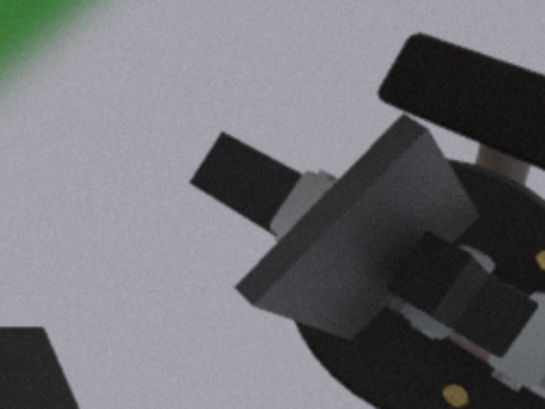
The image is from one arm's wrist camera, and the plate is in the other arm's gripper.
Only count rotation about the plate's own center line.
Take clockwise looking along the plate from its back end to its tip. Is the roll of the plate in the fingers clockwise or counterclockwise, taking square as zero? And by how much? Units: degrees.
Counterclockwise, 10 deg

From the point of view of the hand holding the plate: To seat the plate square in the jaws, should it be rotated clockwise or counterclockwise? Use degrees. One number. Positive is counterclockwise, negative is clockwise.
-10
